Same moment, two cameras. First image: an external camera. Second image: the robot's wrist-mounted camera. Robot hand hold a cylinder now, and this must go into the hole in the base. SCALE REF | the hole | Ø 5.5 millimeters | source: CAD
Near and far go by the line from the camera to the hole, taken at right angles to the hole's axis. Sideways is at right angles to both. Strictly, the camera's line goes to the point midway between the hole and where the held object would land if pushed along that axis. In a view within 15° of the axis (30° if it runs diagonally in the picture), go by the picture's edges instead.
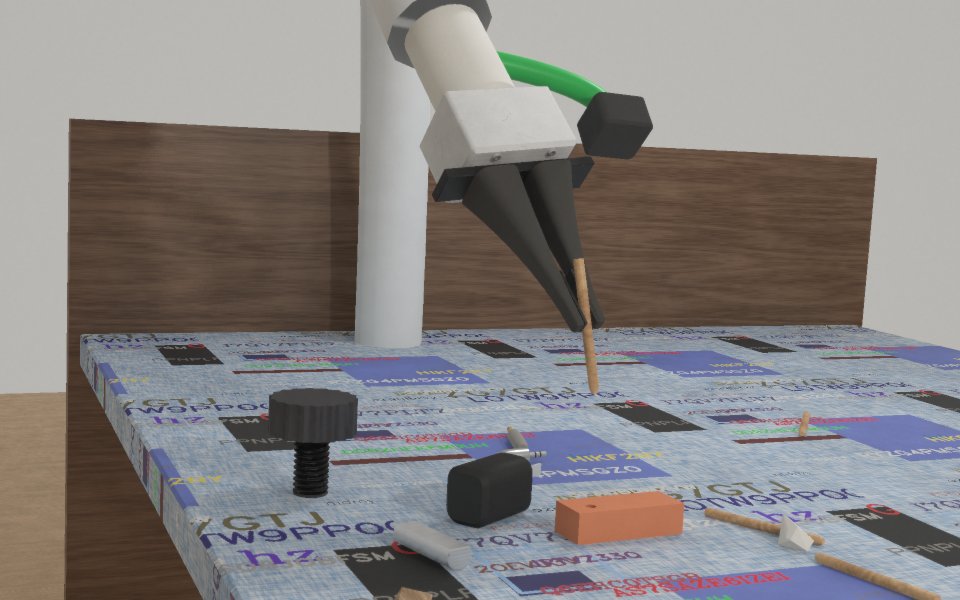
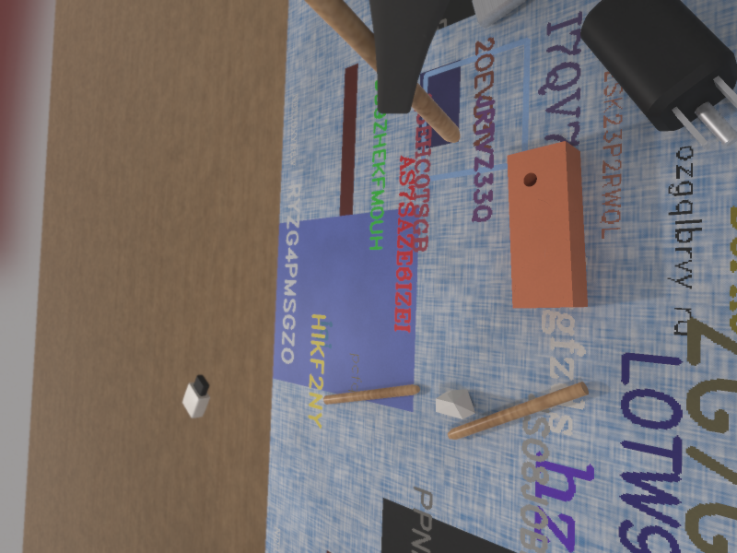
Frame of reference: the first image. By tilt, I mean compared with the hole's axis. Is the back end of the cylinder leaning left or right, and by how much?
Left, 11°
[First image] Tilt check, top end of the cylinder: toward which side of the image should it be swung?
Right
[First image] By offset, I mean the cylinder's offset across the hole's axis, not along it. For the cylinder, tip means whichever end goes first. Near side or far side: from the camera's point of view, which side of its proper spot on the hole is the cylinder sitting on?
Far side
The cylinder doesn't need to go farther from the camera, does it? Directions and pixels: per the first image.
No, it doesn't.
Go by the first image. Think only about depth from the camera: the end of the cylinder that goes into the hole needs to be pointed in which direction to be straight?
Away from the camera
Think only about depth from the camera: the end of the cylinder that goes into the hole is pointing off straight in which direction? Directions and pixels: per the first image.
Toward the camera
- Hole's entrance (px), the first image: [590, 506]
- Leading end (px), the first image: [594, 393]
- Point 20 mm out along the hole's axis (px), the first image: [593, 467]
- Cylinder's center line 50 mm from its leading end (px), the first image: [582, 294]
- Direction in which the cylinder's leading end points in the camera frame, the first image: [0.12, 0.99, 0.04]
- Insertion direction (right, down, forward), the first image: [-0.05, 0.99, 0.13]
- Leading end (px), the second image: [455, 137]
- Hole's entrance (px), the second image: [530, 179]
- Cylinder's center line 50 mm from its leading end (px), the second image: [365, 43]
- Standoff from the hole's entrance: 58 mm
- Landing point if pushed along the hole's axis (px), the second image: [534, 176]
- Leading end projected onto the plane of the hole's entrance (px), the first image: [587, 505]
